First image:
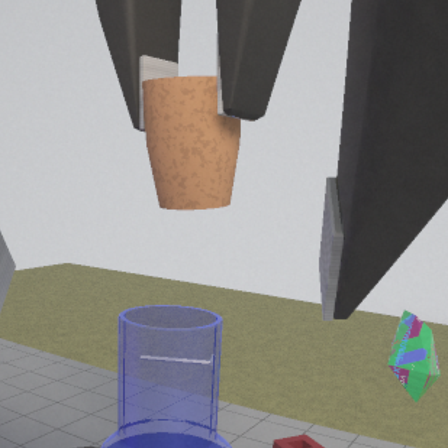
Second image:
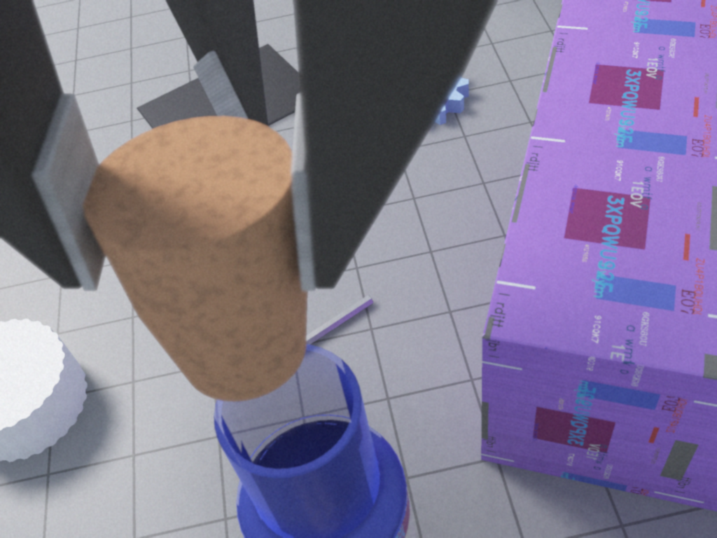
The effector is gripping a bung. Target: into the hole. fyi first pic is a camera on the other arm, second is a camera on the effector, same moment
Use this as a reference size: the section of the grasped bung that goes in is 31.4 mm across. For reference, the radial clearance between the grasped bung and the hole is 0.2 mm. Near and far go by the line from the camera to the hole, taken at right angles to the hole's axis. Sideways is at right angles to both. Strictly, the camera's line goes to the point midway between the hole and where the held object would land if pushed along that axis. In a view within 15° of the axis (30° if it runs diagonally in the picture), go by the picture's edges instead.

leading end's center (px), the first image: (194, 205)
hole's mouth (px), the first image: (170, 316)
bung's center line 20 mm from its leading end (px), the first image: (193, 146)
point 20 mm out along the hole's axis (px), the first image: (173, 258)
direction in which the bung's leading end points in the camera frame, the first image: [0.01, 0.95, 0.30]
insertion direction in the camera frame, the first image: [-0.07, 0.97, 0.21]
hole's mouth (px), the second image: (287, 405)
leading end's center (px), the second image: (244, 350)
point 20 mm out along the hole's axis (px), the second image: (269, 361)
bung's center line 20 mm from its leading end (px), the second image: (221, 278)
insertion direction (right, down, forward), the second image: [0.12, 0.61, 0.78]
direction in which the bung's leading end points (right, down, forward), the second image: [0.11, 0.70, 0.70]
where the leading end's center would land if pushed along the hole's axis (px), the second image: (282, 438)
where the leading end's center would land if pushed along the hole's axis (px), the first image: (189, 313)

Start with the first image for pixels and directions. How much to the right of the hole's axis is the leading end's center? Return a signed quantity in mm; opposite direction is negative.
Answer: 6.3

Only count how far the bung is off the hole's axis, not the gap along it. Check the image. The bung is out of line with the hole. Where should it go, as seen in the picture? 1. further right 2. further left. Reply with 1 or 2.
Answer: 2

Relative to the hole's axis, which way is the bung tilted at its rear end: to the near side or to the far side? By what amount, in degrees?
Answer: 5 degrees to the near side

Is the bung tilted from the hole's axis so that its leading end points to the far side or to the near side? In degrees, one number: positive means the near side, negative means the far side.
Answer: -5

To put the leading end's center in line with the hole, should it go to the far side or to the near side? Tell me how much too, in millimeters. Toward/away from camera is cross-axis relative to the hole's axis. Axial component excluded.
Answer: 5.6 mm to the near side

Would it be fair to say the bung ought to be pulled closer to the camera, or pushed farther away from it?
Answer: pulled

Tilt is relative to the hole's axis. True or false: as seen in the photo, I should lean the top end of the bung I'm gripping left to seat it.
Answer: False
